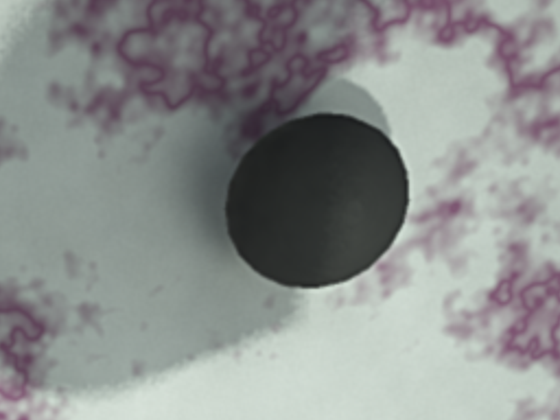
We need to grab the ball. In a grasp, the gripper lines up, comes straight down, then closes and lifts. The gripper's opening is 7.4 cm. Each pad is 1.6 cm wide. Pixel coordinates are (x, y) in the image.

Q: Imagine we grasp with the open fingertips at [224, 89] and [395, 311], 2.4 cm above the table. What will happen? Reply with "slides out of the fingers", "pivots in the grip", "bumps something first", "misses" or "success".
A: success
